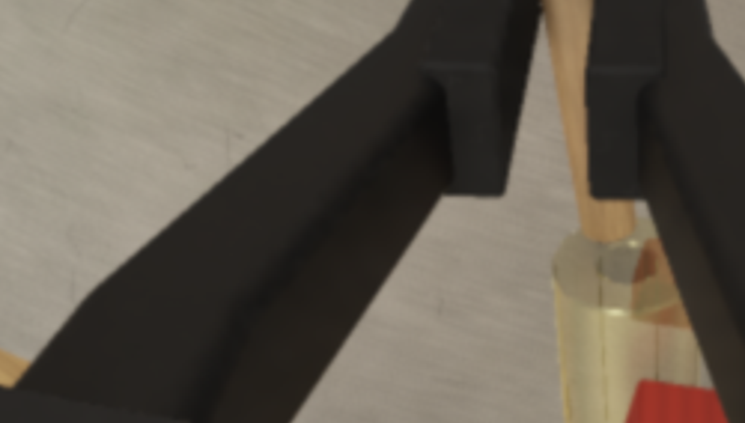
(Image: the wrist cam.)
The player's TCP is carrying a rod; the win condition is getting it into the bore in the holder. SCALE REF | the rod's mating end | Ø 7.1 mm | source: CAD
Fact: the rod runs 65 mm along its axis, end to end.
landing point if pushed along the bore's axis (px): (610, 236)

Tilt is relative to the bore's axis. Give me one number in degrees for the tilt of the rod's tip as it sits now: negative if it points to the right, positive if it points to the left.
-6°
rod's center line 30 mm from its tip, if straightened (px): (603, 29)

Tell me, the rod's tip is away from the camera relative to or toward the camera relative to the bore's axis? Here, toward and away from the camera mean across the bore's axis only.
away
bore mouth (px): (627, 261)
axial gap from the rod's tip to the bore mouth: 2 mm
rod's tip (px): (609, 227)
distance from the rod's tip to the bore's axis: 5 mm
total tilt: 6°
